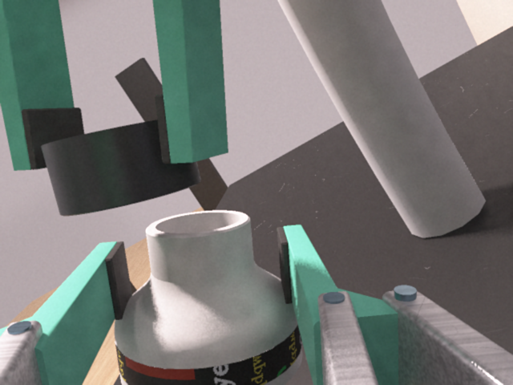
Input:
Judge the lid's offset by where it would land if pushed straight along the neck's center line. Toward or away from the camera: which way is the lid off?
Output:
Toward the camera
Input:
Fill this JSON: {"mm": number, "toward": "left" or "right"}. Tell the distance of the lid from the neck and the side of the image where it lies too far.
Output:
{"mm": 18.0, "toward": "left"}
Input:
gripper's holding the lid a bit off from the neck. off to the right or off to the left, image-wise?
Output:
to the left
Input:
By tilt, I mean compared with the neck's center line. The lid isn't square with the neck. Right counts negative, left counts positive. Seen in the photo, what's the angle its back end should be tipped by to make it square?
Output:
-7°
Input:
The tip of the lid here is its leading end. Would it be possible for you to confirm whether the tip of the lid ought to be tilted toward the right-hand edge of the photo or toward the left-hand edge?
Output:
It ought to be tilted toward the left-hand edge.
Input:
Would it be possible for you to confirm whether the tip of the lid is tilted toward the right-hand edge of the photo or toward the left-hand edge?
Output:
It is tilted toward the right-hand edge.
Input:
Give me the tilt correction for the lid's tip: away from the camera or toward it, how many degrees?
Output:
Away from the camera, 3°
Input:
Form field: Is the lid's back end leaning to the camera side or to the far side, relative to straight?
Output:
The back end leans 3° to the far side.
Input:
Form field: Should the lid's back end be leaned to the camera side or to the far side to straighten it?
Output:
The back end should be leaned 3° to the camera side.
